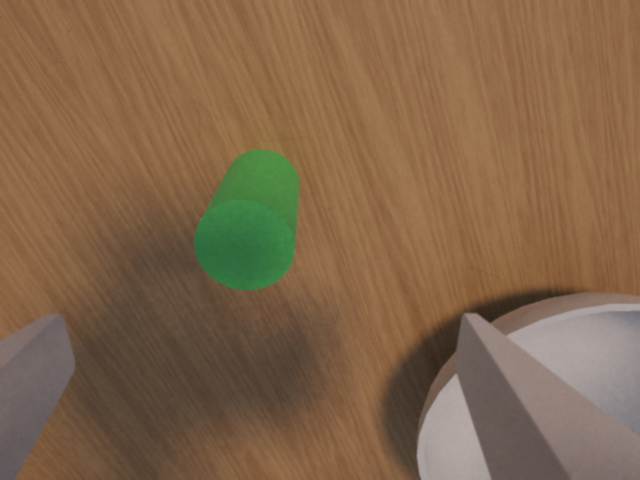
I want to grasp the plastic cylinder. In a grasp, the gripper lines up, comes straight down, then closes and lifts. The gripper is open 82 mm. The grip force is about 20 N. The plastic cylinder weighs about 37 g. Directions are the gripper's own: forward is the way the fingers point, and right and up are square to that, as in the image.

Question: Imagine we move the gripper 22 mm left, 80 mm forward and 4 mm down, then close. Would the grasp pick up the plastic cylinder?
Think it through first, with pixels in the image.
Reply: Open fingertips: [112, 213] and [336, 213]
Their height above the table: 23 mm
Way in: clear.
The fingers overlap it by 33 mm from their tips.
Width at the pads: 29 mm
Once gripped, the pads press on it head-on.
Weight: about 37 g
Center of mass: [254, 211], 3 mm horizontally from the middle of where it's gripped
The pads can hold that.
Answer: Yes.
